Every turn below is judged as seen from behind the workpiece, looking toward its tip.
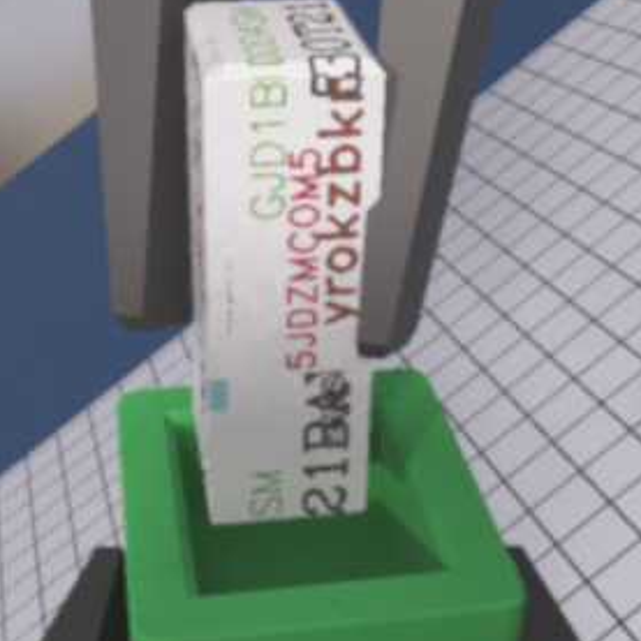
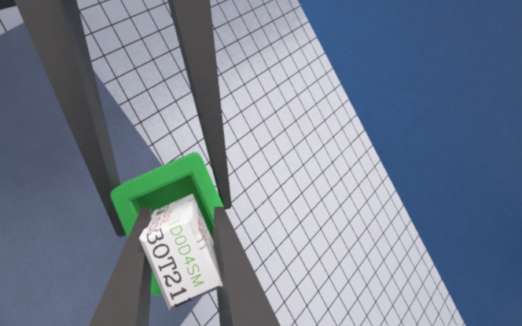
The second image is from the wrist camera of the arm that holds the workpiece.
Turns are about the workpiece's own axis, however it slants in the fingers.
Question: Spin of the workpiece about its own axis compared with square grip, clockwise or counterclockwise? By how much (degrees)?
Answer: 22.9 degrees counterclockwise
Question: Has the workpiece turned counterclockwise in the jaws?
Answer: Yes
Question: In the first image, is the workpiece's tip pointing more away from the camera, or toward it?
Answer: Away
